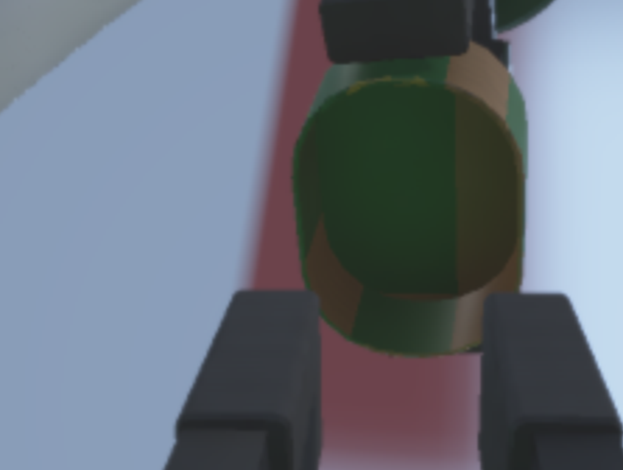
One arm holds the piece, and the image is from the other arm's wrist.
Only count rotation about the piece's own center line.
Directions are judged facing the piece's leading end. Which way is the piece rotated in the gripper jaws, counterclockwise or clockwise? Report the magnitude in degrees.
clockwise, 4 degrees

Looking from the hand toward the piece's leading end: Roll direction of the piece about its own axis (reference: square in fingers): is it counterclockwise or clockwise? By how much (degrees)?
counterclockwise, 4 degrees
